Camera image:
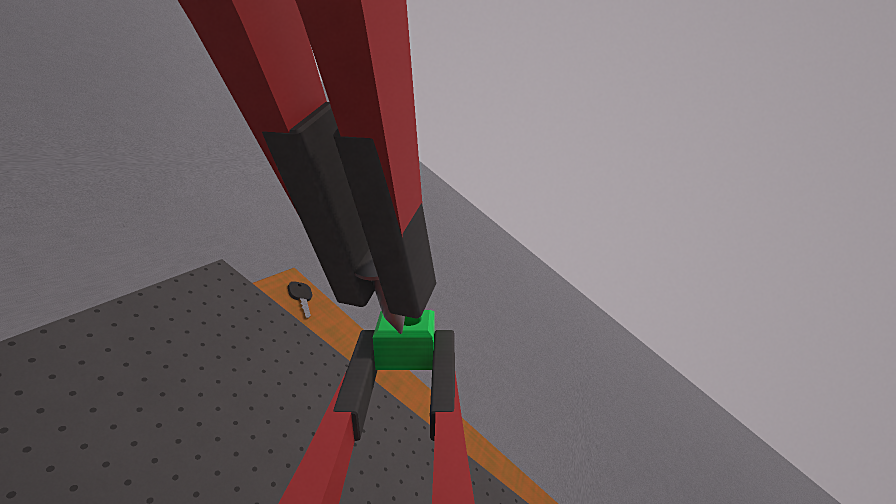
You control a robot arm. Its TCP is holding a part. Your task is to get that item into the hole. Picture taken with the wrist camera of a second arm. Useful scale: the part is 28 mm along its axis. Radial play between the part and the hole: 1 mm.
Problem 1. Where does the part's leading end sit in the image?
x=400, y=332

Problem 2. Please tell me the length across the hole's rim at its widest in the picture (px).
21 px

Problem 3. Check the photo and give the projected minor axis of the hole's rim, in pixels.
11 px

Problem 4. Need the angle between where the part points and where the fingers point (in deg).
0.0°

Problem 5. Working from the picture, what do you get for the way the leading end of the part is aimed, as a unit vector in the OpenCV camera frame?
[0.10, 0.73, 0.67]

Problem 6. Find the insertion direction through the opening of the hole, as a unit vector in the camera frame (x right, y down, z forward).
[0.00, 0.92, 0.38]

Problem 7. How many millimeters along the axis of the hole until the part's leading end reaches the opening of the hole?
20 mm

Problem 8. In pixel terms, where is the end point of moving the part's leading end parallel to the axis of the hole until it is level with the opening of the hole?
x=404, y=390

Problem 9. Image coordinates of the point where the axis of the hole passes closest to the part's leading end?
x=407, y=271

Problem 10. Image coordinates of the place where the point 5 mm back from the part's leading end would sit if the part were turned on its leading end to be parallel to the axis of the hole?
x=399, y=316

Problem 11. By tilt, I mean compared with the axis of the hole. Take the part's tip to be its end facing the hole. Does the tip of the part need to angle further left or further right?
Further left

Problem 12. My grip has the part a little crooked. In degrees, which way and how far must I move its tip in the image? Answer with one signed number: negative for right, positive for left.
8.2°

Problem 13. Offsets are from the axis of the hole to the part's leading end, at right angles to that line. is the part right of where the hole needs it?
no

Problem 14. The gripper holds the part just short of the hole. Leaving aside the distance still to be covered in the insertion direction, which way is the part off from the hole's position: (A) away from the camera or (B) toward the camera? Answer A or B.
B

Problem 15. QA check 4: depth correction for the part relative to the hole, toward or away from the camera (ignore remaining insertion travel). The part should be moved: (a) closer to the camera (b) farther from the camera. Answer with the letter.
b

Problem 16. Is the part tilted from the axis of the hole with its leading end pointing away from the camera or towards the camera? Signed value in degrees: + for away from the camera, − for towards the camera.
19.1

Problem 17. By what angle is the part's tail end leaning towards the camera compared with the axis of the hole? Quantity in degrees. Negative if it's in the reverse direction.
19.1
